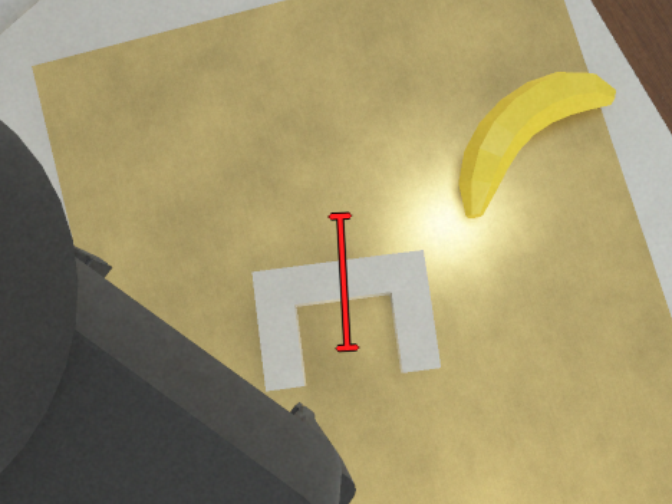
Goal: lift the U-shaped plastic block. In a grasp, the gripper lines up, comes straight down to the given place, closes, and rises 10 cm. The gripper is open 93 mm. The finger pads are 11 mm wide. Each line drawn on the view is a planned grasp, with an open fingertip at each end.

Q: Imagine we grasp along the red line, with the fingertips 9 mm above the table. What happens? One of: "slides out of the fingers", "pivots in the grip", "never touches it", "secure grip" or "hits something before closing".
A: secure grip
